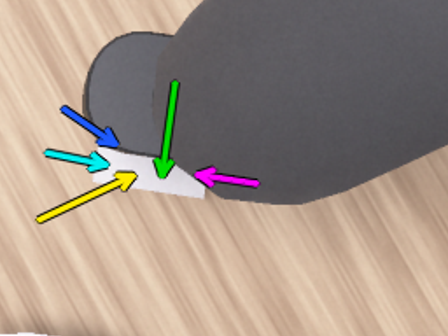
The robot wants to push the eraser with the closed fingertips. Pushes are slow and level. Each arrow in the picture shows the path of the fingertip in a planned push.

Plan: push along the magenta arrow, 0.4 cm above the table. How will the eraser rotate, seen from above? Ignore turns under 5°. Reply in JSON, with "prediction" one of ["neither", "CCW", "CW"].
{"prediction": "neither"}
